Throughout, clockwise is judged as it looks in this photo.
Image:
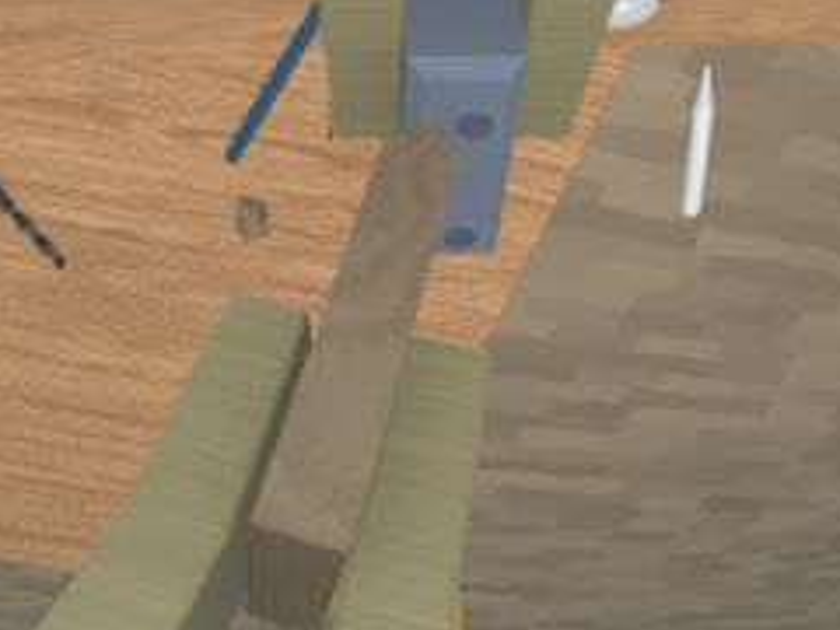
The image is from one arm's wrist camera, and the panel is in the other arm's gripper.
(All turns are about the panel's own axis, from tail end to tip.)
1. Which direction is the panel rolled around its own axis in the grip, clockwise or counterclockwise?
Clockwise
